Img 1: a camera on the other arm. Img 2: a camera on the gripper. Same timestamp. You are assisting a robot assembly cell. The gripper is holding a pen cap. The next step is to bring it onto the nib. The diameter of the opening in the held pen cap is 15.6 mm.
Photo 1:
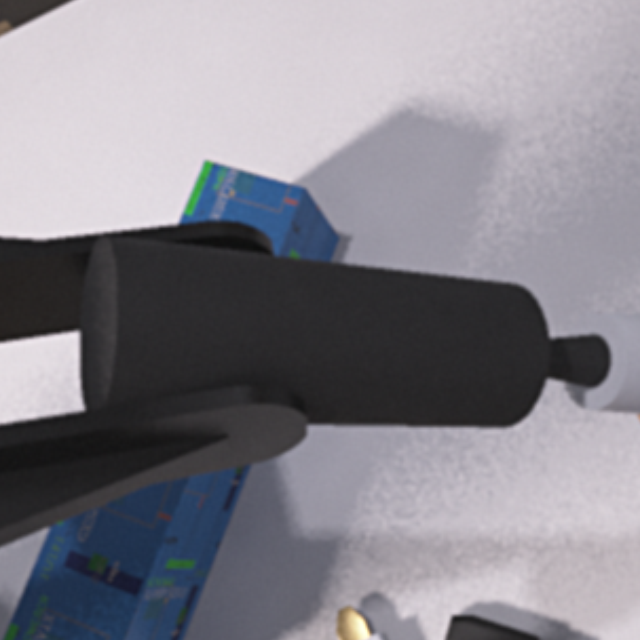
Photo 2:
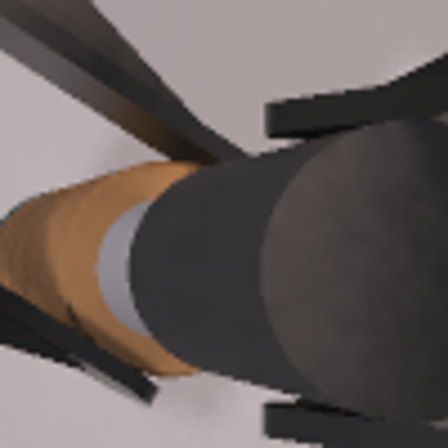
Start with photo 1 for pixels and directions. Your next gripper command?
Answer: It's lined up and straight, so guide it straight on.
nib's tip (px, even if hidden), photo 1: [528, 356]
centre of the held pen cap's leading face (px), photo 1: [505, 355]
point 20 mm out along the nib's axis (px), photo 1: [393, 348]
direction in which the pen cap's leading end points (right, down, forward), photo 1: [0.86, 0.05, 0.50]
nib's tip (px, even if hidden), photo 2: [225, 269]
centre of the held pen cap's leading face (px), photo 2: [234, 269]
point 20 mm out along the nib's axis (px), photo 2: [280, 269]
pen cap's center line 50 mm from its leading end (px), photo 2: [414, 271]
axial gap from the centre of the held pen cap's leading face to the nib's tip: 3.7 mm
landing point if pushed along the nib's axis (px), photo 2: [225, 269]
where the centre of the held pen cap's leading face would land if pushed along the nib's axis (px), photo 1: [528, 356]
